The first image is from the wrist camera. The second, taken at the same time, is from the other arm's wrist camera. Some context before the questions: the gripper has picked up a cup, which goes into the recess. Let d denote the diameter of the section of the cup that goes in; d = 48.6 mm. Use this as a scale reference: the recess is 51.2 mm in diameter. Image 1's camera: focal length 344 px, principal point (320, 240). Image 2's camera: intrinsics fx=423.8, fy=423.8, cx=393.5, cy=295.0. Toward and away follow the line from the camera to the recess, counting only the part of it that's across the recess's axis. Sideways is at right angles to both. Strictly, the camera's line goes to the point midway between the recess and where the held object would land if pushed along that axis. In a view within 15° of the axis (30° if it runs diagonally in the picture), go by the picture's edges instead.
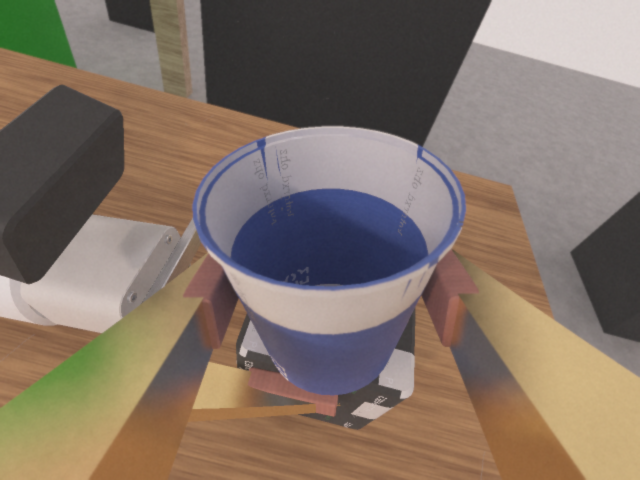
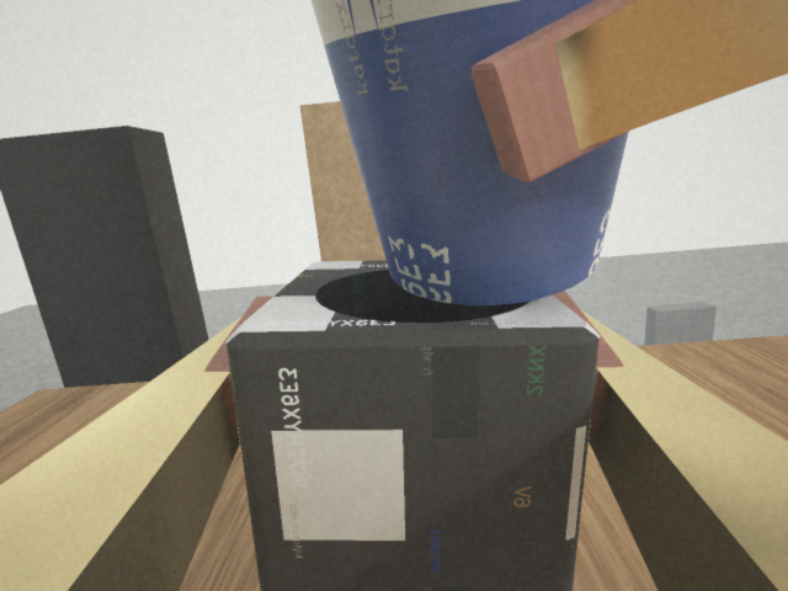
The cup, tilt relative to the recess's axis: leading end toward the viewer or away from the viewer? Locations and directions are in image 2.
away
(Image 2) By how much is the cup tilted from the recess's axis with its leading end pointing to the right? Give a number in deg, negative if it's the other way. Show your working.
Leading end at (487, 254)
30 mm back along its center line: (482, 122)
If it were straight, that would be at (492, 121)
The difference has a component of 11.5 px to the left
At about 4.72 px/mm, that's 11.5 / 4.72 = 2.4 mm
Its tail end leans asin(2.4 / 30) = 5° that way, so its leading end points to the right
So: 5
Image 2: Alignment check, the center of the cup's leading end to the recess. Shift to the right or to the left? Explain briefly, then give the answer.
Leading end at (487, 254), recess at (422, 288)
Gap along the axis ≈ 7.4 mm
Pushed straight in, it lands at (487, 284)
Its miss has a component of 64.5 px to the right
Scale that way ≈ 4.14 px/mm
Offset = 64.5 / 4.14 = 15.6 mm
So: left
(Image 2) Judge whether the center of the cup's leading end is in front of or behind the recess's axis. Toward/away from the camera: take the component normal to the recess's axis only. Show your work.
Image 2: leading end at (487, 254), recess at (422, 288)
Image 1: leading end at (330, 332), recess at (326, 303)
Let g be the gap along the axis, d the offset away from image 2's camera, and s the offset to the right in image 2
s ≈ 15.6 mm
In image 2 it looks 8.1 mm out along the axis: 0.97 g + 0.25 d - 0.02 s = 8.1
In image 1 it looks 5.5 mm across the axis (right is positive): 1.0 d + 0.05 s = 5.5
Solving: g = 7.5 mm, d = 4.7 mm
So: behind
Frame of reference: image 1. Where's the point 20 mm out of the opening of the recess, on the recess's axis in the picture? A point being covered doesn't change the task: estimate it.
(336, 279)
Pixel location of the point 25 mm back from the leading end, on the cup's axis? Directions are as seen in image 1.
(329, 292)
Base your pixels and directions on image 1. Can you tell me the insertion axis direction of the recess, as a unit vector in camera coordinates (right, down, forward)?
[-0.17, 0.60, 0.78]
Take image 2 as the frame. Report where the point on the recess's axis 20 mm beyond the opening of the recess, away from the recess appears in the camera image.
(421, 203)
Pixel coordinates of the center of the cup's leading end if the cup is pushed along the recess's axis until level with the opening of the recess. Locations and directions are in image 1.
(326, 339)
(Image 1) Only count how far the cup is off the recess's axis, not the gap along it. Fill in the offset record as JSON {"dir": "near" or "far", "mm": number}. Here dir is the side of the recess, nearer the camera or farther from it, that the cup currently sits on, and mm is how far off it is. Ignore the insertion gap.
{"dir": "near", "mm": 15.1}
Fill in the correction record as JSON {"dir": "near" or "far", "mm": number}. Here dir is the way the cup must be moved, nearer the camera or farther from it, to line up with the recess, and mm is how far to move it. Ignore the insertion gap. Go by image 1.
{"dir": "far", "mm": 15.1}
